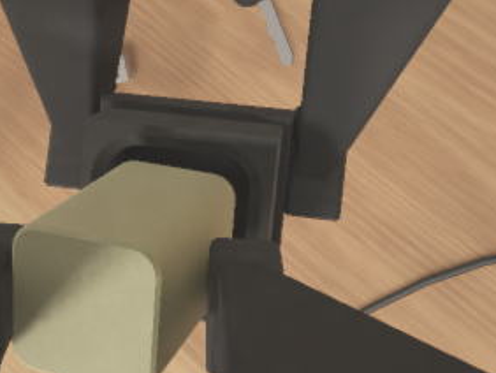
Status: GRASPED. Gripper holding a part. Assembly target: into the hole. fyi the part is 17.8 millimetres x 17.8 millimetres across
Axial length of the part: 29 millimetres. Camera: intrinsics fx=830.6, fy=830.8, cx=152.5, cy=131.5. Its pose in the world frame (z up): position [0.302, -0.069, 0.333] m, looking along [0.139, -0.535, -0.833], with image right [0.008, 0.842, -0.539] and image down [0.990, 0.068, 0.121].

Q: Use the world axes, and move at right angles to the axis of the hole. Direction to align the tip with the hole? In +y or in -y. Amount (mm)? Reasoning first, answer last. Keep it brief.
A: Move right ≈ -0.5 mm, along [0.01, 0.93, -0.37]
Move down in the image ≈ 0.2 mm, along [1.00, -0.01, 0.00]
y: -0.5 × 0.93 + 0.2 × -0.01 = -0.5 mm
So: 0.5 mm -y

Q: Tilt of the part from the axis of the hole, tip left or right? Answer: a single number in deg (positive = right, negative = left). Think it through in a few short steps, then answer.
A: Tip at [171, 227]
20 mm back along its center line: [113, 281]
If it were straight, that would be at [142, 269]
The difference has a component of 29.6 px left
At about 8.31 px/mm, that's 29.6 / 8.31 = 3.6 mm
Its back end leans asin(3.6 / 20) = 10° that way, so its tip points right
So: 10

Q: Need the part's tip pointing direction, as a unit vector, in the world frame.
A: [-0.09, -0.19, -0.98]

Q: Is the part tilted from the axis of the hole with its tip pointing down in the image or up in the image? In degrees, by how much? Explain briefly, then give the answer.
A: Tip at [171, 227]
20 mm back along its center line: [113, 281]
If it were straight, that would be at [142, 269]
The difference has a component of 14.5 px down in the image
At about 8.22 px/mm, that's 14.5 / 8.22 = 1.8 mm
Its back end leans asin(1.8 / 20) = 5° that way, so its tip points up in the image
So: 5° up

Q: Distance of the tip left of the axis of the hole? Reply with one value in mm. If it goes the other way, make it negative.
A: -0.5

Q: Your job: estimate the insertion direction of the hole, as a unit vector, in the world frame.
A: [0.00, -0.37, -0.93]

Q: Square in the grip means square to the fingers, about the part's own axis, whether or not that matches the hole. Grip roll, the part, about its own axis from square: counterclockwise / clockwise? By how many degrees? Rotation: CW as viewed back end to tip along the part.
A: 1° clockwise
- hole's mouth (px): [171, 223]
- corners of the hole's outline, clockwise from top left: [105, 143], [251, 159], [237, 303], [95, 283]
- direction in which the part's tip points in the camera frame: [0.36, -0.22, 0.91]
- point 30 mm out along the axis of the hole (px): [124, 291]
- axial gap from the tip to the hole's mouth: 2.7 mm
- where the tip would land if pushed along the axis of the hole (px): [174, 222]
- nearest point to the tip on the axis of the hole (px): [168, 228]
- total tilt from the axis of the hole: 11°
